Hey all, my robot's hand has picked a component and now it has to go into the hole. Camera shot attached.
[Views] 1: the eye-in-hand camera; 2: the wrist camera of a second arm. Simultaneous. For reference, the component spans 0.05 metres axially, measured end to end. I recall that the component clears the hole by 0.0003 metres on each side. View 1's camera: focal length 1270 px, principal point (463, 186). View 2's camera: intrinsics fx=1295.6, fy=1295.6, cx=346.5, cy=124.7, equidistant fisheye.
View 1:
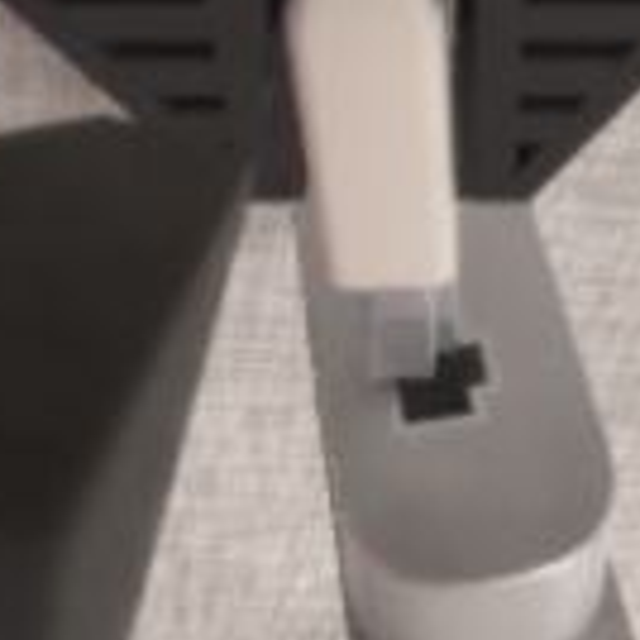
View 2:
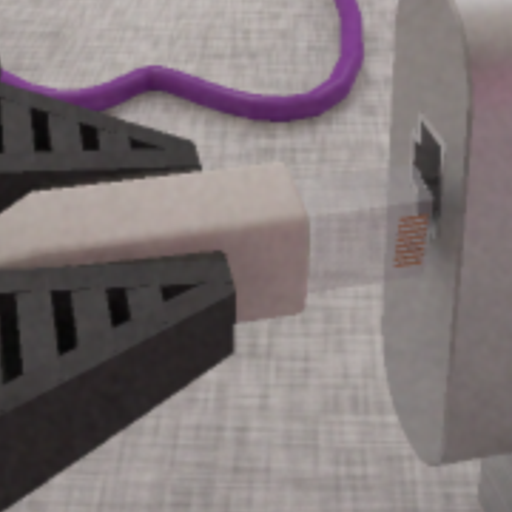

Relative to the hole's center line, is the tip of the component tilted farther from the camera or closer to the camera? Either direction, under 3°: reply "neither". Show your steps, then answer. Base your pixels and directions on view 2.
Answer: If it were straight, the component would be seen about 73° from end-on
It's seen about 72° from end-on
Its rear end leans 73 - 72 = 1° closer to the camera, so its tip points farther from the camera
Final answer: neither
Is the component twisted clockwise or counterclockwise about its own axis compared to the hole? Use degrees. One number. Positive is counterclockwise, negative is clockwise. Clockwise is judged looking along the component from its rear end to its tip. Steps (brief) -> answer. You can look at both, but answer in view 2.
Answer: Across its tip, its midline runs from (414, 257) to (425, 181)
Matched to the hole, that would run from (418, 262) to (422, 176)
So it's rolled about 11° clockwise
Final answer: -11
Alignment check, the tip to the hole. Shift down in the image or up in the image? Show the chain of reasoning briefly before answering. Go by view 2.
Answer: Tip at (420, 220), hole at (428, 180)
Gap along the axis ≈ 1.5 mm
Pushed straight in, it lands at (432, 218)
Its miss has a component of 38.3 px down in the image
Scale that way ≈ 8.59 px/mm
Offset = 38.3 / 8.59 = 4.5 mm
Final answer: Up
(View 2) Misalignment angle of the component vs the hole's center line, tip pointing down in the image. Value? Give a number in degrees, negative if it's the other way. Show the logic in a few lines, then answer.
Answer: Tip at (420, 220)
30 mm back along its center line: (164, 255)
If it were straight, that would be at (162, 248)
The difference has a component of 6.7 px down in the image
At about 9.01 px/mm, that's 6.7 / 9.01 = 0.7 mm
Its rear end leans asin(0.7 / 30) = 1° that way, so its tip points up in the image
Final answer: -1
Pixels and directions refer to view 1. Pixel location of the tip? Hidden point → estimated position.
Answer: (403, 334)
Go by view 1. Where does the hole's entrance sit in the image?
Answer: (429, 371)
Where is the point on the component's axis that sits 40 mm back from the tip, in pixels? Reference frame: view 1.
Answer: (371, 16)
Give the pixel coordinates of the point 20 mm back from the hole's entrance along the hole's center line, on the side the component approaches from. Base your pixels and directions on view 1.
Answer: (425, 234)
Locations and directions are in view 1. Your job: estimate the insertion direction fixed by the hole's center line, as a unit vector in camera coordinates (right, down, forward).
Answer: [0.00, 0.72, 0.69]
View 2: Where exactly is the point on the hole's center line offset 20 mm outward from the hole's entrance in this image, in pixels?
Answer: (260, 198)
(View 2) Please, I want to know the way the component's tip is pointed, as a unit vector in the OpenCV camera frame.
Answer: [0.96, -0.11, 0.27]
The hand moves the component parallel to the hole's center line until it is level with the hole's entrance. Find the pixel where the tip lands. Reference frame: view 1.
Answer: (404, 343)
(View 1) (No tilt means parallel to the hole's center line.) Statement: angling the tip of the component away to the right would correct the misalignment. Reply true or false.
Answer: false
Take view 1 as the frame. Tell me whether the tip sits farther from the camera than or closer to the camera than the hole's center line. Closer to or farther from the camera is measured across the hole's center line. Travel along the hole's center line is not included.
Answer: Farther
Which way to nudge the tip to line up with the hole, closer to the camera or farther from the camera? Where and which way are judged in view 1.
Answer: Closer
